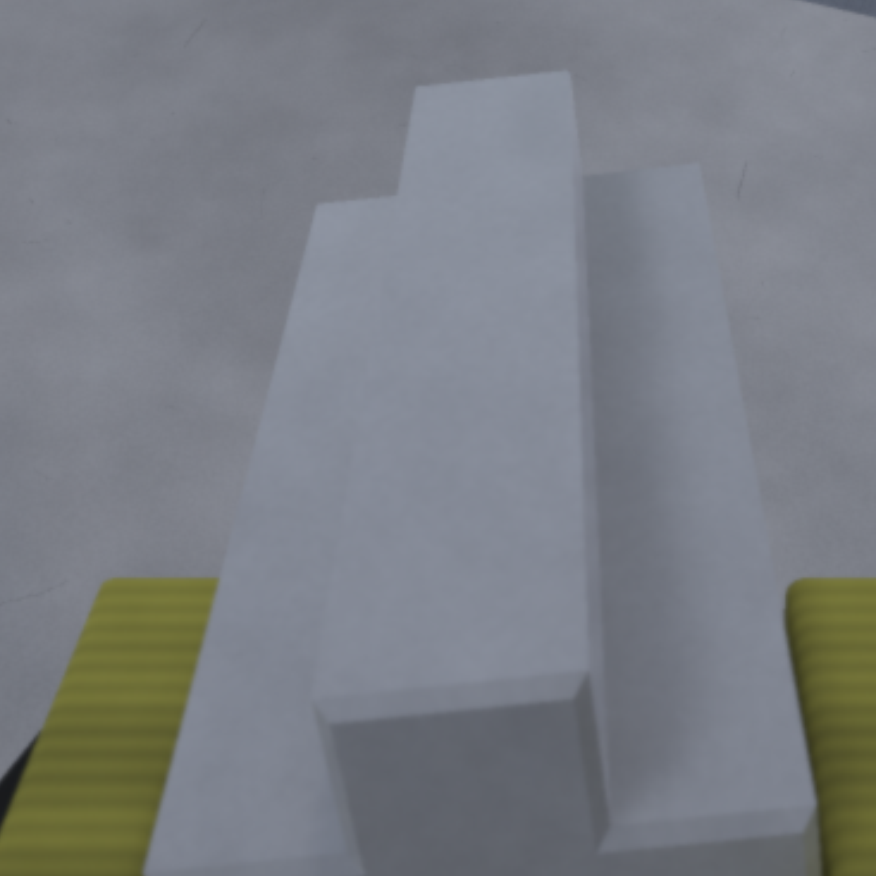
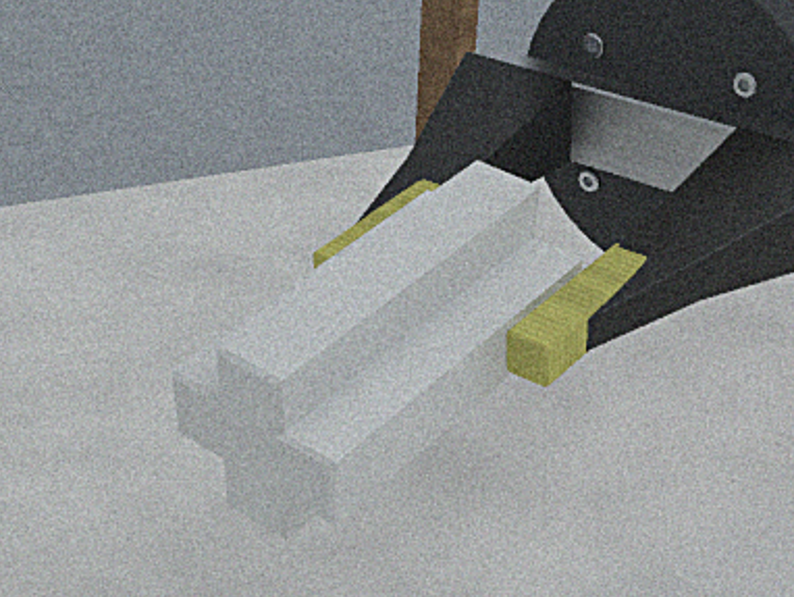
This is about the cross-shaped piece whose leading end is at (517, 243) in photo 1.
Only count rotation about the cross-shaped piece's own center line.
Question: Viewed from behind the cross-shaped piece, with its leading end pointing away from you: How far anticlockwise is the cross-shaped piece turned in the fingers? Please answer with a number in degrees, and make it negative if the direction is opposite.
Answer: +6
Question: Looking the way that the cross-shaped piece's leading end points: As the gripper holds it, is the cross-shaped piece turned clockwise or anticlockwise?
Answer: anticlockwise
